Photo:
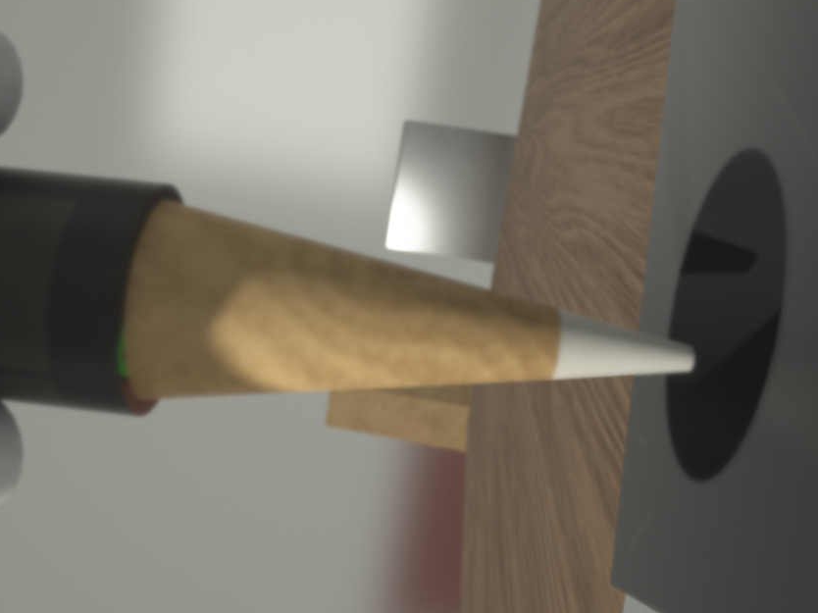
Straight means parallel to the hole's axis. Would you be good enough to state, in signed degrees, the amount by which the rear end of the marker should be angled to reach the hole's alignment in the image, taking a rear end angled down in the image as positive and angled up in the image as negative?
-3°
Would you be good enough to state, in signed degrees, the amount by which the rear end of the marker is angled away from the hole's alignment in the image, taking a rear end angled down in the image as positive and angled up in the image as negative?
+3°
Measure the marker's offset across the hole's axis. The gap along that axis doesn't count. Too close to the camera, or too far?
Too far.
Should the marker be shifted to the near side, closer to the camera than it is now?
Yes
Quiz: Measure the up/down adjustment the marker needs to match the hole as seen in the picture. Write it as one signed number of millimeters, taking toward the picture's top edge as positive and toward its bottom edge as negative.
+3 mm
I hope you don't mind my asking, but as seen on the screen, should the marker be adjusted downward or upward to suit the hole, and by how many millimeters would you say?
Upward, 3 mm
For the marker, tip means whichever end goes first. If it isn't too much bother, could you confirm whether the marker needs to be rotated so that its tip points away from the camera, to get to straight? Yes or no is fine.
No
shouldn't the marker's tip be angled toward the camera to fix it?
yes
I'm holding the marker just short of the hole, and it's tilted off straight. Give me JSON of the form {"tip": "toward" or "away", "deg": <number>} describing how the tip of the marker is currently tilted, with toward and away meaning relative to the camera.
{"tip": "away", "deg": 3}
